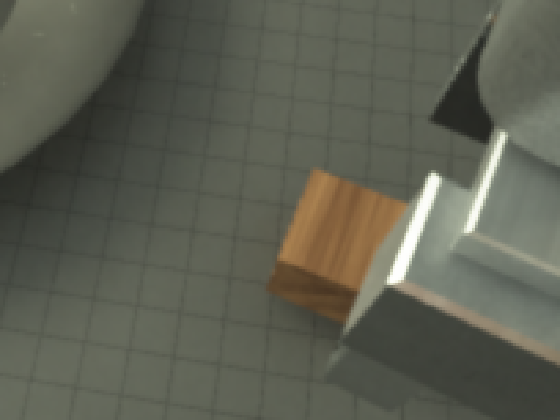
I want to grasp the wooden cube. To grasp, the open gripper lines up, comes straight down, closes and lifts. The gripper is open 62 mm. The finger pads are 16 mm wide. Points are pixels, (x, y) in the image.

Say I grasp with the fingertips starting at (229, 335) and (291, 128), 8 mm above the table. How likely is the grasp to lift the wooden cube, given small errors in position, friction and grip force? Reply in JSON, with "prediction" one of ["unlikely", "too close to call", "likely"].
{"prediction": "too close to call"}
